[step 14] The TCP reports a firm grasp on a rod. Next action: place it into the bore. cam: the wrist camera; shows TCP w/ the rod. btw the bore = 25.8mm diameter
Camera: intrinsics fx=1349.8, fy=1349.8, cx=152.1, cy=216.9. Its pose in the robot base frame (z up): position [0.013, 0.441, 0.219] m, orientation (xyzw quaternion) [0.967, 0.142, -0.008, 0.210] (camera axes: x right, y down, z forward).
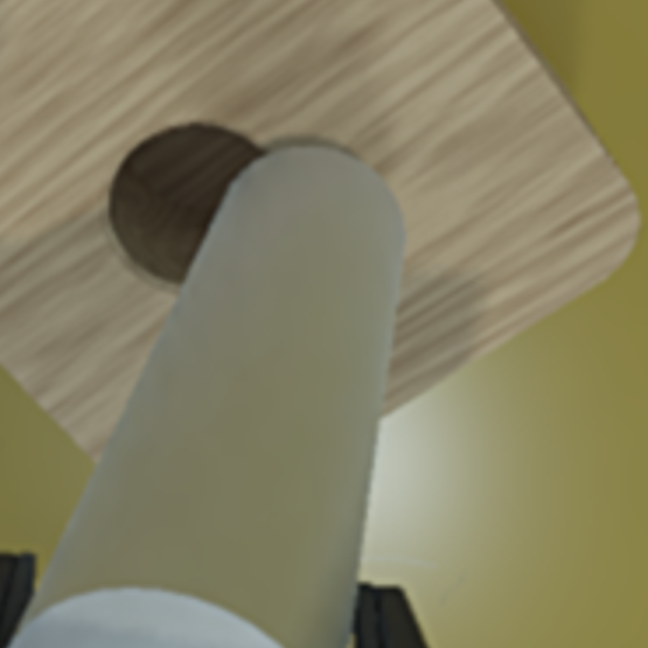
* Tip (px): [310, 234]
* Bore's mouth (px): [196, 210]
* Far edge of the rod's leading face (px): [307, 317]
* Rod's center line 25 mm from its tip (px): [286, 315]
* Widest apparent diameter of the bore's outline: 180 px
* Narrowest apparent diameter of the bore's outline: 164 px
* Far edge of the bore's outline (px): [196, 290]
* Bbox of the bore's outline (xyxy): [107, 125, 286, 290]
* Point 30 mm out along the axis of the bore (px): [185, 308]
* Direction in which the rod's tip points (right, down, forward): [0.22, -0.38, 0.90]
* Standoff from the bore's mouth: 8.4 mm
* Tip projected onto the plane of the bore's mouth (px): [309, 210]
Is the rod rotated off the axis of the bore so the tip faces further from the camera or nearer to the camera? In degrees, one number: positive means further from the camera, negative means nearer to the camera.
1.2
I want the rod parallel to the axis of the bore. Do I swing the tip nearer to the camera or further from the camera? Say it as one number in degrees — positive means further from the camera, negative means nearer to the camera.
-1.2
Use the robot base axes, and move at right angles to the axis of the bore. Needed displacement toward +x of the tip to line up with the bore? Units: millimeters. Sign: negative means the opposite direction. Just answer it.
-15.2
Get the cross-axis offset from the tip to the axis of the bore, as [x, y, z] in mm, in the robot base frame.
[-15.2, -4.9, 0.0]
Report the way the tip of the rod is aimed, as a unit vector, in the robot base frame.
[0.15, 0.02, -0.99]
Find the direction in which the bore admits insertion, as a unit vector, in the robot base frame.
[0.00, 0.00, -1.00]
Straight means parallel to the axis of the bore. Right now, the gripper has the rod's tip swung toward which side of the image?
Right
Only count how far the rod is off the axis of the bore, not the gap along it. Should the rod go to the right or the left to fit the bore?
It should go to the left.
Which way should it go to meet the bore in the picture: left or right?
Left
